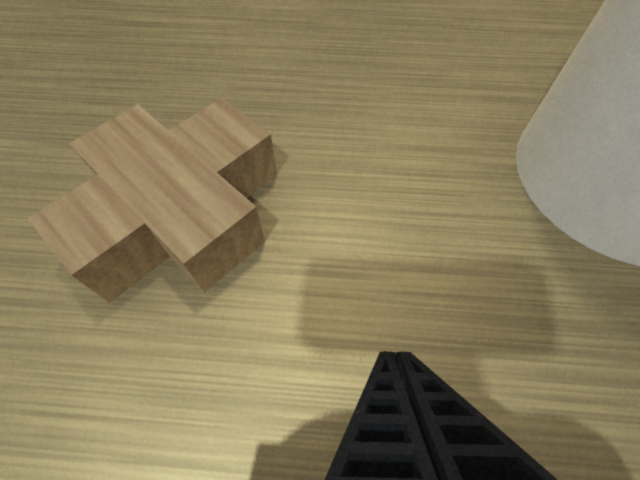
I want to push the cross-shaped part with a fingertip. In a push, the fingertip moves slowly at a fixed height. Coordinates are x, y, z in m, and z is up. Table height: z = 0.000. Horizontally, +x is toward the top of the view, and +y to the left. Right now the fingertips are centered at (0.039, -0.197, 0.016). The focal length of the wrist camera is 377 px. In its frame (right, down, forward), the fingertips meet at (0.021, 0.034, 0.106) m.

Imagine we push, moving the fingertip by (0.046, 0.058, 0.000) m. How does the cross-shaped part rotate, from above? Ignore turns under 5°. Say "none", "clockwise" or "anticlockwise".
none

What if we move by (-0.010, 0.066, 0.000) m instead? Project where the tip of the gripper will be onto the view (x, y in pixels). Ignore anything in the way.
(148, 401)
